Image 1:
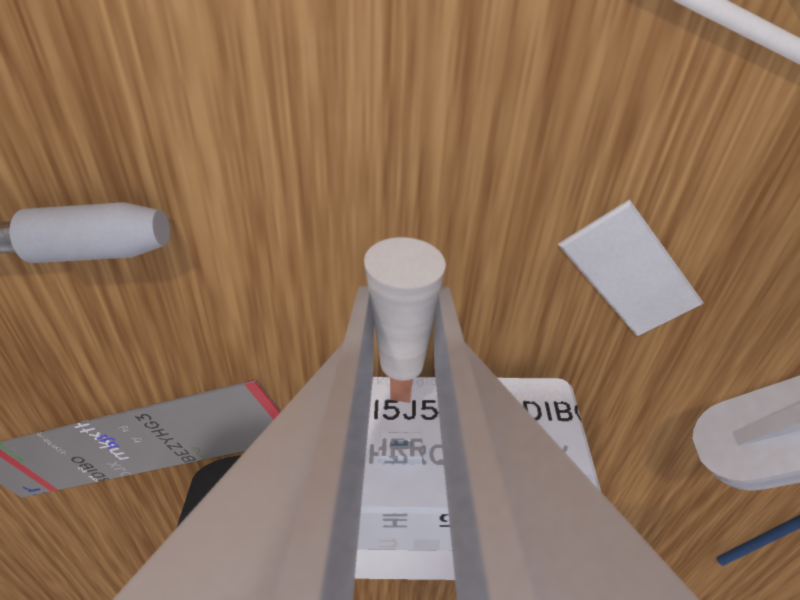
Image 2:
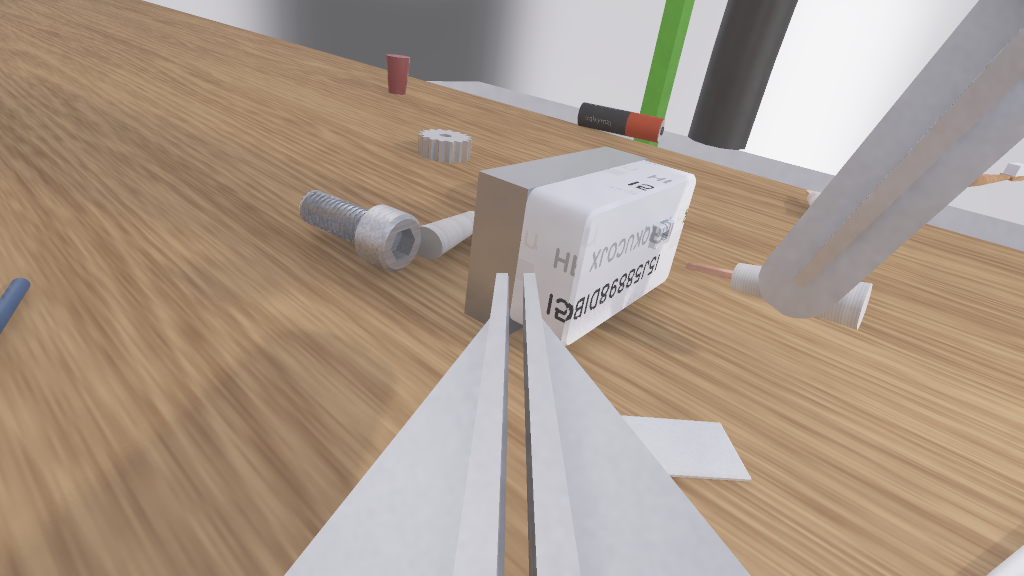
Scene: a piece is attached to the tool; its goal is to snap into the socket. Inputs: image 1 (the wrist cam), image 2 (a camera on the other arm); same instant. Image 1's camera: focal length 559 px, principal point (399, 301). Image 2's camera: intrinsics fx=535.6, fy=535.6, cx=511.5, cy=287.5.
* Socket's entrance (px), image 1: (400, 444)
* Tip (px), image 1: (400, 398)
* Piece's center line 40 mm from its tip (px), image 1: (404, 272)
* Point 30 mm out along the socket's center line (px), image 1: (399, 349)
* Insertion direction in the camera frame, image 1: [0.01, 0.75, 0.66]
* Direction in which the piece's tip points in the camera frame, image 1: [-0.01, 0.64, 0.77]
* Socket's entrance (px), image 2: (665, 235)
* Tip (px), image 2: (688, 264)
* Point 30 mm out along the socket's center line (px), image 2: (774, 274)
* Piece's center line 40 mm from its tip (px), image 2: (852, 303)
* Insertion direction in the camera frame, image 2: [-0.77, -0.38, 0.51]
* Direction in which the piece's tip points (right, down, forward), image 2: [-0.77, -0.25, 0.59]
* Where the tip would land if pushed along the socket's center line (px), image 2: (660, 253)
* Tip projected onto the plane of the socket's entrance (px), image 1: (401, 422)

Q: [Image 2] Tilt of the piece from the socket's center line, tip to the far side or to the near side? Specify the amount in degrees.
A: Far side, 4°

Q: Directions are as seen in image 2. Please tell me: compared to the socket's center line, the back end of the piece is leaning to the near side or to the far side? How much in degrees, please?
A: Near side, 4°

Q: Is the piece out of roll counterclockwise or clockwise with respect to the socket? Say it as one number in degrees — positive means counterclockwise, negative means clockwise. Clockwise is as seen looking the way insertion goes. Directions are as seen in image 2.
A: -10

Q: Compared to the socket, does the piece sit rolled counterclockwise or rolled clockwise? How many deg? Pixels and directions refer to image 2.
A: Clockwise, 10°

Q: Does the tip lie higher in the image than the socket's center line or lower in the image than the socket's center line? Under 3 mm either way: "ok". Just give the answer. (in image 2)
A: Lower

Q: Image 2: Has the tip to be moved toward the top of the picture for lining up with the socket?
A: Yes

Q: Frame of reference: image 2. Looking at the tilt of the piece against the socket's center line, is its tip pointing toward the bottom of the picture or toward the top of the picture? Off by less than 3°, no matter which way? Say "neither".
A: Down

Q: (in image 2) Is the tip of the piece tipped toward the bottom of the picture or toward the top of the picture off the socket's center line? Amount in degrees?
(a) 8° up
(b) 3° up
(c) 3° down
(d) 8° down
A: d

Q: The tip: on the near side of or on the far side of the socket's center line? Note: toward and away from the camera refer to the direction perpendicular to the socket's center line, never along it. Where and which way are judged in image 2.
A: Far side

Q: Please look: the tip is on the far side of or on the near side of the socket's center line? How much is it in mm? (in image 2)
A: Far side, 2.1 mm

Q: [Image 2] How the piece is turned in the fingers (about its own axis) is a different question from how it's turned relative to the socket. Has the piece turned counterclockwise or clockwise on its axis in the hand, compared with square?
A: Clockwise

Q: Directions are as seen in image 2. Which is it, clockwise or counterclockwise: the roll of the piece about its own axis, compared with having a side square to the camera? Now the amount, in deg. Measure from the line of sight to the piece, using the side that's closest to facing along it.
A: Hard to tell from this view: probably between 0° and 29° counterclockwise. A closer look or another angle would help.
